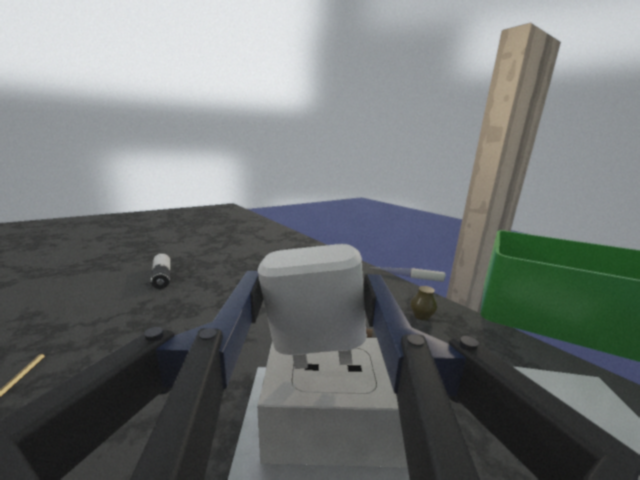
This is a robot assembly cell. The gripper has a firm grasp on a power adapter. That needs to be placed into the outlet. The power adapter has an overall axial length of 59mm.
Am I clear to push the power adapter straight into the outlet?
Not yet. Tilt the power adapter's top 8.2° right and 2.8° to the far side, pivoting on its tip. Move the power adapter 5 mm right and 5 mm to the far side. Then push it straight in.
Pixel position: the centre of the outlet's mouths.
(333,367)
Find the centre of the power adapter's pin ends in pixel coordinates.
(323,364)
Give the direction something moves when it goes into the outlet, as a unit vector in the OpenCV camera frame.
[-0.03, 0.94, 0.35]
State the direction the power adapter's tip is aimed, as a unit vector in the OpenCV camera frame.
[0.12, 0.92, 0.38]
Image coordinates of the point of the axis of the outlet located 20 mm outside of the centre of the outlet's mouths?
(335,335)
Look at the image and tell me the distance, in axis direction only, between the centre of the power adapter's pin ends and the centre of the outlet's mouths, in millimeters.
6
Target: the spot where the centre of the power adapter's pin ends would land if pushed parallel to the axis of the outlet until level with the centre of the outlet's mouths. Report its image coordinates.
(323,373)
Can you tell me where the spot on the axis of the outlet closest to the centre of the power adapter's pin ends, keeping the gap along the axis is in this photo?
(333,358)
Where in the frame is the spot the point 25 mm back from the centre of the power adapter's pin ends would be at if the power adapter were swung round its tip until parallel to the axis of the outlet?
(325,321)
